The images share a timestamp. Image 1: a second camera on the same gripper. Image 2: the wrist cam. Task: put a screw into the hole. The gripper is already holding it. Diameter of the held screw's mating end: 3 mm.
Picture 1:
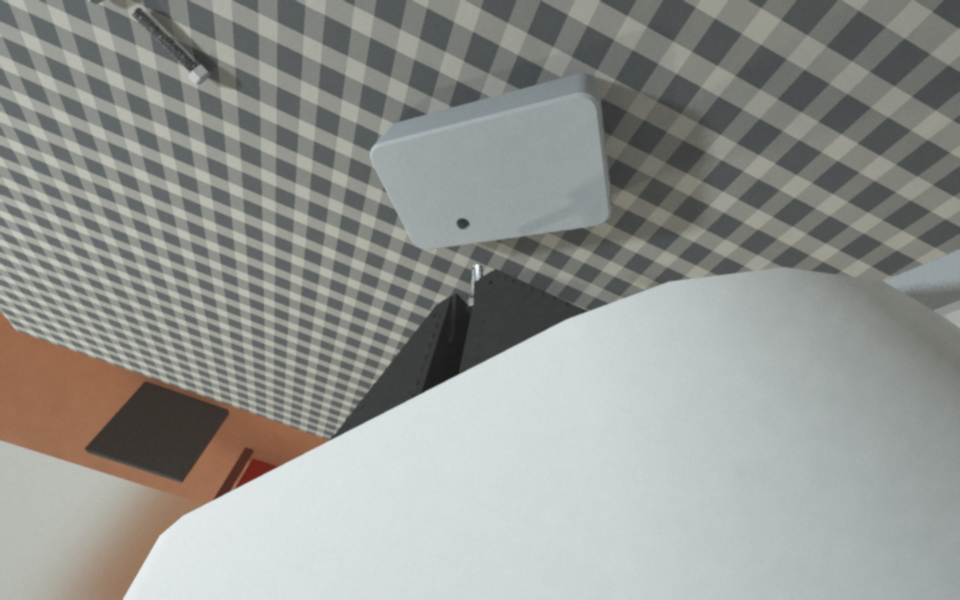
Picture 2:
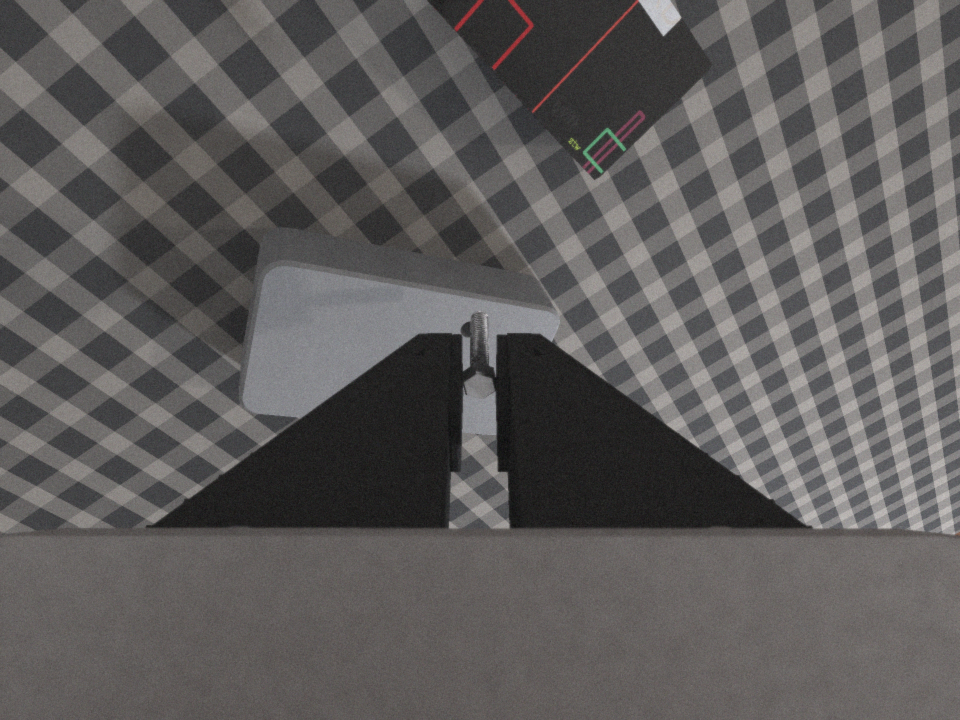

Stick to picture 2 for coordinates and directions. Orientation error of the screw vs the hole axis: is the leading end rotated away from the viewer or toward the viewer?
Away

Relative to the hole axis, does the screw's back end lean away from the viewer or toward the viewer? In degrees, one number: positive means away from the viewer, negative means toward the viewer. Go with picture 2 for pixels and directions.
-4

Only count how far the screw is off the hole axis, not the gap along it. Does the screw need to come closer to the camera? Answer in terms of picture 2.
No.

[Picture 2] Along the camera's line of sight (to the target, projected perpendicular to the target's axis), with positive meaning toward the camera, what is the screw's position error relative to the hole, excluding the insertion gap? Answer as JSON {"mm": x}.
{"mm": 9}

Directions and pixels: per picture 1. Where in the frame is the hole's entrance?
(463, 224)

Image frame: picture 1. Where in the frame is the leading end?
(477, 268)

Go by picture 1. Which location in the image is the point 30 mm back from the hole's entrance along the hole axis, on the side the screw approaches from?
(433, 302)

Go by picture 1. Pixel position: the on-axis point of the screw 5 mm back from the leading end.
(477, 279)

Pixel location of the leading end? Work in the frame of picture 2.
(479, 317)

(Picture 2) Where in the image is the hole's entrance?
(470, 329)

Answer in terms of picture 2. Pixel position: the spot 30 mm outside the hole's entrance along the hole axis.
(514, 441)

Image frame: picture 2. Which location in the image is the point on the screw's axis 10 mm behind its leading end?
(479, 354)

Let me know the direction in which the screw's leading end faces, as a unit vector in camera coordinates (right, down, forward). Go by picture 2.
[0.00, -0.61, 0.79]

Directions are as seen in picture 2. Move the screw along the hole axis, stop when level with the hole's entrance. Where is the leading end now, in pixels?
(466, 288)

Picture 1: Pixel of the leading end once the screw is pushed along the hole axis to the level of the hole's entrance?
(484, 246)

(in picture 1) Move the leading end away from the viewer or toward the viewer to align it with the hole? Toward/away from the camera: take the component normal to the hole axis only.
Toward

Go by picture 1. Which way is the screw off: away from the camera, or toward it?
away

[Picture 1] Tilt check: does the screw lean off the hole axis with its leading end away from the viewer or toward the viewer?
Away

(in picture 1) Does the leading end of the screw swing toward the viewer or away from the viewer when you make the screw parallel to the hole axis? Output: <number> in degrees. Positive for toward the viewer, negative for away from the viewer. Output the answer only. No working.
+11
